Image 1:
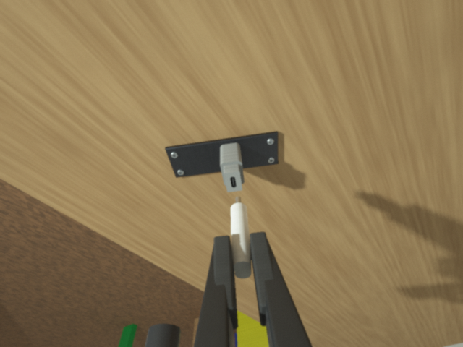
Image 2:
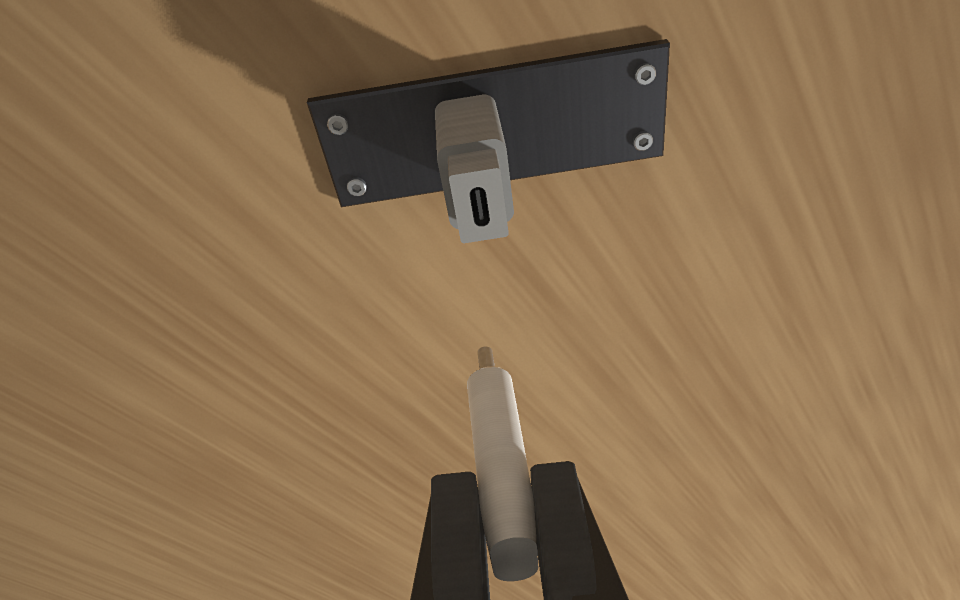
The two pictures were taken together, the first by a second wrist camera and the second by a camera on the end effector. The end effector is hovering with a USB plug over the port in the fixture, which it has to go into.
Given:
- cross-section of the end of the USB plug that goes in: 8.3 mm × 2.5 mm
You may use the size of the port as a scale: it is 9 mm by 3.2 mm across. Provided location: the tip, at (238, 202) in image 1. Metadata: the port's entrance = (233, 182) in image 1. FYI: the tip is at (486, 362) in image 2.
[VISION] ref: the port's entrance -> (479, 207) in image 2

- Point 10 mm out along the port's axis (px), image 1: (234, 193)
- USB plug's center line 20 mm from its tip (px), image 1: (240, 236)
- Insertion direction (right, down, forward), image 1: [-0.04, -0.62, 0.78]
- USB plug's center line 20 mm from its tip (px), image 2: (500, 462)
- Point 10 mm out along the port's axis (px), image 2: (484, 236)
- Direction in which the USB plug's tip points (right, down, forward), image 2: [-0.10, -0.65, 0.75]
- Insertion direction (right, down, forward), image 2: [-0.08, -0.64, 0.77]
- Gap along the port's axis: 29 mm
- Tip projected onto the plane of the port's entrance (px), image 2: (474, 260)
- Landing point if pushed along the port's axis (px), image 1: (235, 165)

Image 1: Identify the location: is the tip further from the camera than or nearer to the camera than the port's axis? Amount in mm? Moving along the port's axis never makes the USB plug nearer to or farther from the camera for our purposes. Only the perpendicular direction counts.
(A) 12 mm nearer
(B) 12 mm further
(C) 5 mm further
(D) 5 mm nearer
A

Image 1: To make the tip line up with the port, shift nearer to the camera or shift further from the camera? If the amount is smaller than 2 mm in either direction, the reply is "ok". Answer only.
Further

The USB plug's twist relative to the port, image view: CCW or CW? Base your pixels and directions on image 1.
CW

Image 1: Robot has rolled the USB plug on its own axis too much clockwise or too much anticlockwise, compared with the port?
clockwise

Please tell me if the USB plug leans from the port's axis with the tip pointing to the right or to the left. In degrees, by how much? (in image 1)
1 degree right

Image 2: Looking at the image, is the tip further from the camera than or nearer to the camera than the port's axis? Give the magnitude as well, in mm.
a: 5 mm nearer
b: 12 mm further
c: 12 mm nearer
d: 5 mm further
b
